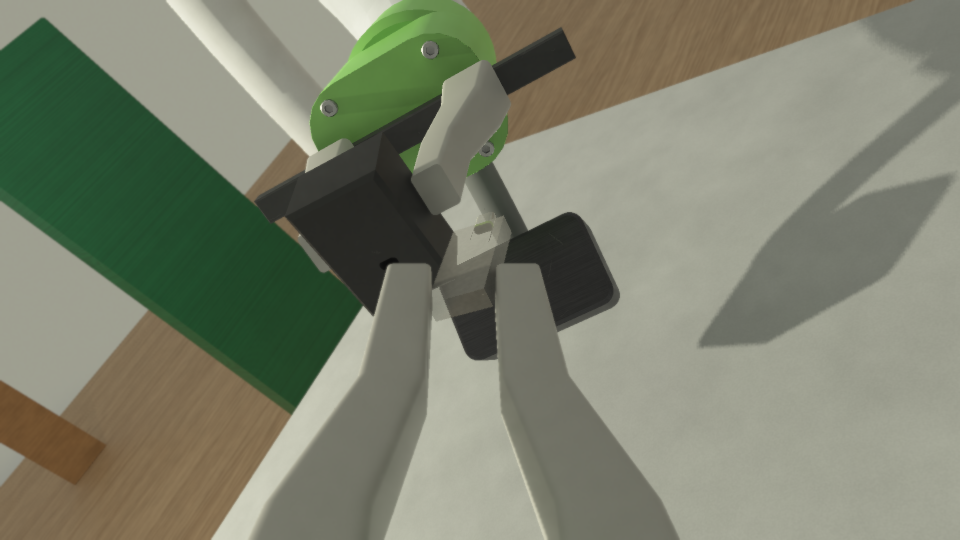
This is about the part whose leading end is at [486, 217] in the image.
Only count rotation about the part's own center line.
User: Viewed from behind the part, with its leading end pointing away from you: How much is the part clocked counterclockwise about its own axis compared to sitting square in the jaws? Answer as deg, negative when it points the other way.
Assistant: 25

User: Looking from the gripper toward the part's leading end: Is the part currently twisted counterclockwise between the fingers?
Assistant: yes

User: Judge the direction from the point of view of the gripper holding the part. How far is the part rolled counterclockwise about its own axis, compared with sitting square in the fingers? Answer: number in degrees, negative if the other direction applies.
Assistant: 25

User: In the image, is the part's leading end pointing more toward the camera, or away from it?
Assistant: away

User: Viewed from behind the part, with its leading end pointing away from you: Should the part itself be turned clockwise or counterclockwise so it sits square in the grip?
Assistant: clockwise
